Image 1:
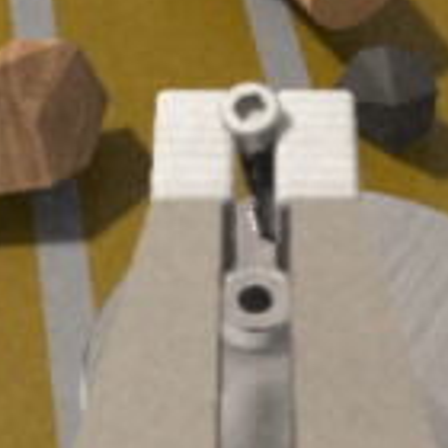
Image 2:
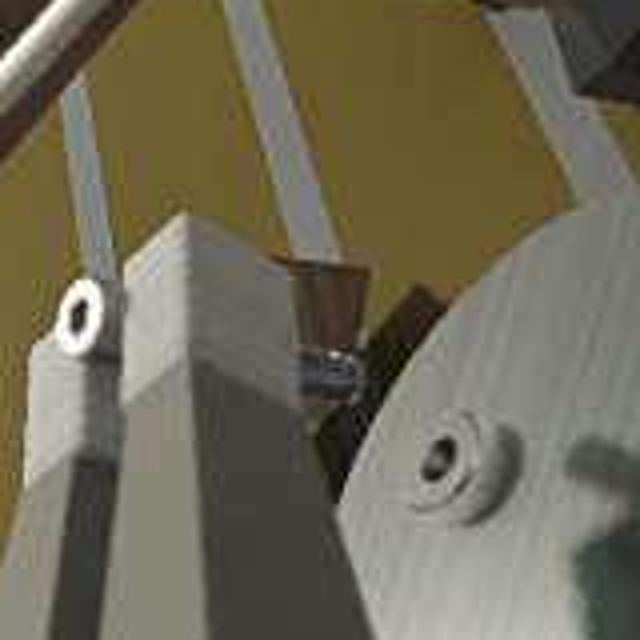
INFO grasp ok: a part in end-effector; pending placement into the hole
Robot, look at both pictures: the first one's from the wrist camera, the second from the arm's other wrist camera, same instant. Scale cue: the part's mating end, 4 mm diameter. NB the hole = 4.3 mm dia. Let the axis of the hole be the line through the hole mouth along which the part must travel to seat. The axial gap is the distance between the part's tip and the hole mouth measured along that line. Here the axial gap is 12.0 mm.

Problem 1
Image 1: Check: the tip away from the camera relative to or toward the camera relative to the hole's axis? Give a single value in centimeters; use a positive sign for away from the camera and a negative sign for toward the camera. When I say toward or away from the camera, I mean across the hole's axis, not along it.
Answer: 0.05

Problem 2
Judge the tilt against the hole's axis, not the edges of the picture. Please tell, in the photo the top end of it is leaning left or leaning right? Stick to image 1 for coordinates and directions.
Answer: left

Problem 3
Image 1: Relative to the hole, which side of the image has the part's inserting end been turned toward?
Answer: Right

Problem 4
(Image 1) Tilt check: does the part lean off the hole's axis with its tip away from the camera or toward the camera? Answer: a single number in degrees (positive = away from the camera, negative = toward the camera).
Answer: 14

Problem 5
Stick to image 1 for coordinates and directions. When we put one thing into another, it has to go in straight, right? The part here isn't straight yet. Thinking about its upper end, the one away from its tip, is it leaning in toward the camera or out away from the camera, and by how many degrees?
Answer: In toward the camera, 14 degrees.

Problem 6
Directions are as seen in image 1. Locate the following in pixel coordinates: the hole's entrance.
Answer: [255, 299]

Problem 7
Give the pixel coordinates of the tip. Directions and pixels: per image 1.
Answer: [272, 228]

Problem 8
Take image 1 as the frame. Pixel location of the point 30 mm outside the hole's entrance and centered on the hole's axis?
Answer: [255, 116]

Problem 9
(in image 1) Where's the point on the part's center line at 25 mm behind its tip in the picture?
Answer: [250, 112]

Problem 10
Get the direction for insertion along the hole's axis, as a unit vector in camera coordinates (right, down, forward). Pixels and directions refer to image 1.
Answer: [0.00, 0.68, 0.74]

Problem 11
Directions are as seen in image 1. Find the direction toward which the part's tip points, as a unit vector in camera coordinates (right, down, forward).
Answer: [0.10, 0.47, 0.88]

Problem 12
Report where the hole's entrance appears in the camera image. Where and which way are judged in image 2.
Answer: [439, 459]

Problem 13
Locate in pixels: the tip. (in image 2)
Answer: [349, 381]

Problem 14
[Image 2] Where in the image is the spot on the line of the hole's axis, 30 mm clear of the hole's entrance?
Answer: [158, 299]

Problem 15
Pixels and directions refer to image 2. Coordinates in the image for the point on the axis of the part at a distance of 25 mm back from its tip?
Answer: [90, 320]

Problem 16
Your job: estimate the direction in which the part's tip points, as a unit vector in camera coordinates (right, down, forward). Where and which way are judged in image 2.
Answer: [0.81, 0.18, 0.56]

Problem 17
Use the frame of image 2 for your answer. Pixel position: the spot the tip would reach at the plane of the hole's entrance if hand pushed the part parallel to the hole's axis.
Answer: [455, 443]

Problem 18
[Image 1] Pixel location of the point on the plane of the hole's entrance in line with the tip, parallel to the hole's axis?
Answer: [271, 295]

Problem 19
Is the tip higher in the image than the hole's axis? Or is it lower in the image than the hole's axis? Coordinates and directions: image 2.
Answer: higher

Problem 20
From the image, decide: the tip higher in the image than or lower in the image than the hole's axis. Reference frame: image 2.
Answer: higher

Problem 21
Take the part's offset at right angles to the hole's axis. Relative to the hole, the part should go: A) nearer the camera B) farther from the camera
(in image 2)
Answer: B

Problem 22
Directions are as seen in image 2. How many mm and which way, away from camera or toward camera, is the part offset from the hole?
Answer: 0.8 mm toward the camera.
